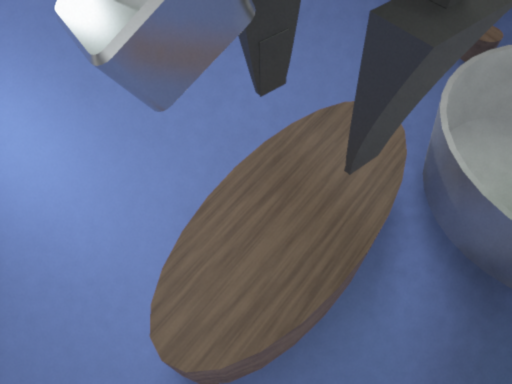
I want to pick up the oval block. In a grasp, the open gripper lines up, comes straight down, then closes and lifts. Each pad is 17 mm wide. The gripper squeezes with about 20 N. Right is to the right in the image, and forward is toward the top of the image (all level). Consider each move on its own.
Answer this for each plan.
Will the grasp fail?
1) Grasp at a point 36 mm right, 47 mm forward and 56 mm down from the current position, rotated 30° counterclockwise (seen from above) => Yes
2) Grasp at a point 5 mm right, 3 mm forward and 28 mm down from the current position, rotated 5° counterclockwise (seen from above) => Yes
